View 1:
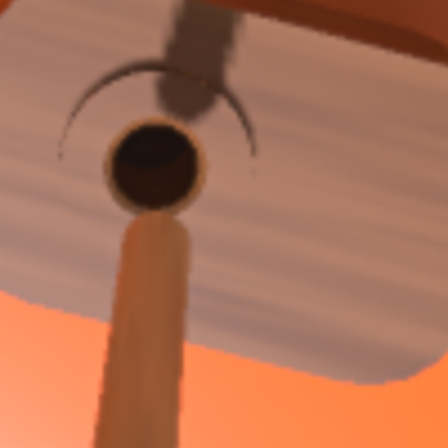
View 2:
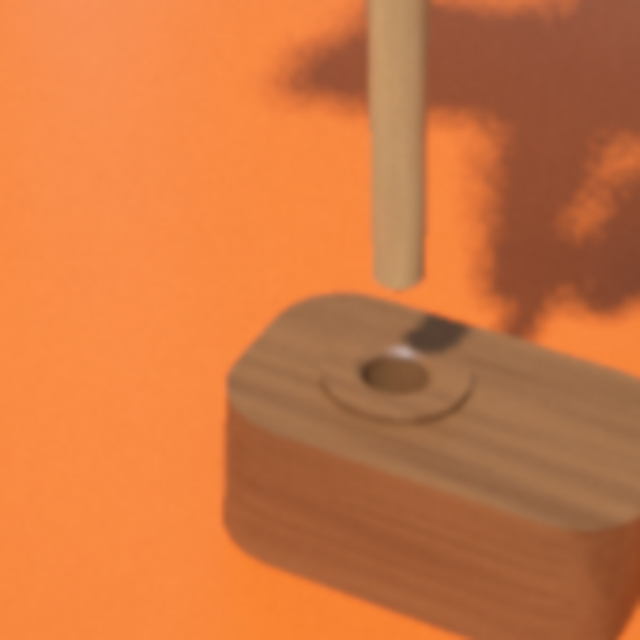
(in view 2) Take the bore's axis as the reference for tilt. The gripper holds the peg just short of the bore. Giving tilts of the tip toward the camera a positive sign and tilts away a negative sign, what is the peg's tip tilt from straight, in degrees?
-5°
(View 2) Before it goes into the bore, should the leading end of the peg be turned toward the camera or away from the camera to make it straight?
toward
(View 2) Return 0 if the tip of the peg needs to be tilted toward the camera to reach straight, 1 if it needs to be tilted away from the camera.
0
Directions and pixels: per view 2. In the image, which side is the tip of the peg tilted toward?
Right
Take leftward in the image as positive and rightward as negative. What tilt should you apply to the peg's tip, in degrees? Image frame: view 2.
5°
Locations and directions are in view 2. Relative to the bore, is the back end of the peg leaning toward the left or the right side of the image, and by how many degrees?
Toward the left side, 5 degrees
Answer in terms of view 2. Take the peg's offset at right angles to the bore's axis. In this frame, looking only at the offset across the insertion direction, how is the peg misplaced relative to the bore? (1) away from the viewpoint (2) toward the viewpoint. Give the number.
2
